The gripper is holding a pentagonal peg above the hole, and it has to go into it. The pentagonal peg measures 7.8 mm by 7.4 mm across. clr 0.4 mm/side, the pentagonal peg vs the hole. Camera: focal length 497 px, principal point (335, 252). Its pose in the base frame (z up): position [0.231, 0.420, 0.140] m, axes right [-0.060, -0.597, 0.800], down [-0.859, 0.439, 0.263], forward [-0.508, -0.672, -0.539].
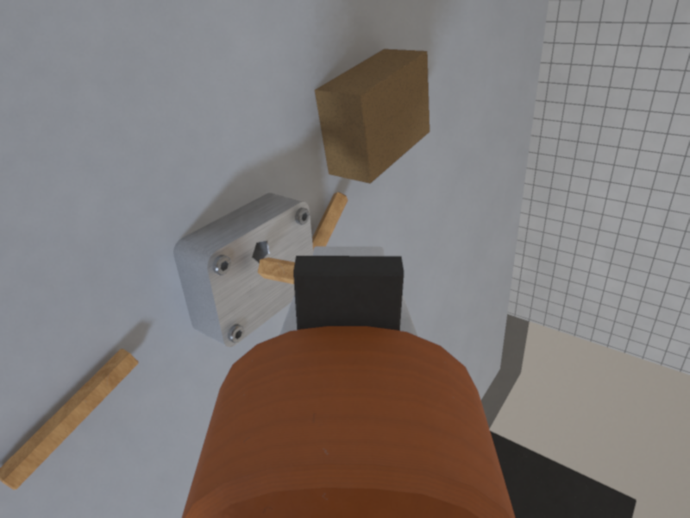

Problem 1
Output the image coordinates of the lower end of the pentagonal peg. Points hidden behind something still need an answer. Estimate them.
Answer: (262, 267)

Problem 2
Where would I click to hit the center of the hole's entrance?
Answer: (261, 251)

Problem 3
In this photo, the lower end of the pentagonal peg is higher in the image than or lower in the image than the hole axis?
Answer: lower

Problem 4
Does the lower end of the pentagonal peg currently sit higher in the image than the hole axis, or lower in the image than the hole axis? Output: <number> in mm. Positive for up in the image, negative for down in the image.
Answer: -5.0

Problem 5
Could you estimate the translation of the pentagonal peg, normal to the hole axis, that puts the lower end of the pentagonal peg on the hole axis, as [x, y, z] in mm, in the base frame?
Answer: [2.5, -4.7, 0.0]

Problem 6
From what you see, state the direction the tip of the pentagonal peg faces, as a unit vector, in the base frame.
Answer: [-0.05, 0.17, -0.98]

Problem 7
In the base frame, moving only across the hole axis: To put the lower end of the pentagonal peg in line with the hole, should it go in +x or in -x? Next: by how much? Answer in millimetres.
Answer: +x, 2.5 mm

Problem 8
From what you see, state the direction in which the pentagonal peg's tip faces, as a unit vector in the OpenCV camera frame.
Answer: [-0.89, -0.14, 0.44]

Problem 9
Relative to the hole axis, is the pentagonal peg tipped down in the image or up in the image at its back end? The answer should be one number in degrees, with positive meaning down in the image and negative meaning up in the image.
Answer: -8

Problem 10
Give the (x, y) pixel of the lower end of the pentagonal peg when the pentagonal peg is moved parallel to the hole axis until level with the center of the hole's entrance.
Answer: (253, 263)

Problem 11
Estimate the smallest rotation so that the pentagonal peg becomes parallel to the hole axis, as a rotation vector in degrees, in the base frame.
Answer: [-10, -3, 0]

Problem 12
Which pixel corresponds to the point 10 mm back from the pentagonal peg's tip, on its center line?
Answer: (286, 271)

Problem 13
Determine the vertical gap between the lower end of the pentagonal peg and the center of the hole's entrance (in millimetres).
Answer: 5.0 mm

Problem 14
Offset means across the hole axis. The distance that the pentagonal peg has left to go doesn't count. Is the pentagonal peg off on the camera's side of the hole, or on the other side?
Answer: the camera's side
